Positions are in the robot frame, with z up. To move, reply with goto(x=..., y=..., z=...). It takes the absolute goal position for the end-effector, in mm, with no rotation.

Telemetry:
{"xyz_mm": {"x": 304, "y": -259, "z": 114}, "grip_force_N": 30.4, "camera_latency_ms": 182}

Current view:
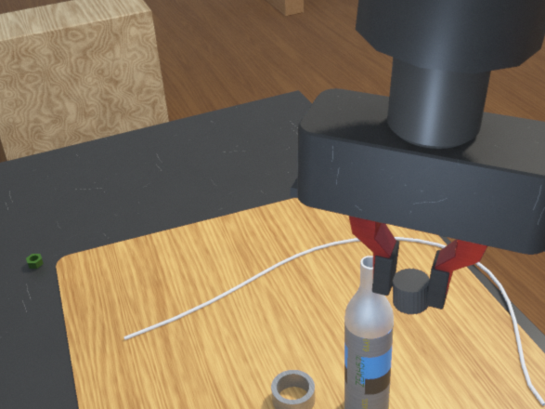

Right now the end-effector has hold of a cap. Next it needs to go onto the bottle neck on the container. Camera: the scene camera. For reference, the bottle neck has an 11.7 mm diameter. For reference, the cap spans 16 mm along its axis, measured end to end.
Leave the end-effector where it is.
goto(x=304, y=-259, z=114)
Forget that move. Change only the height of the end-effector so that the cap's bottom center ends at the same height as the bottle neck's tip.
goto(x=304, y=-259, z=113)
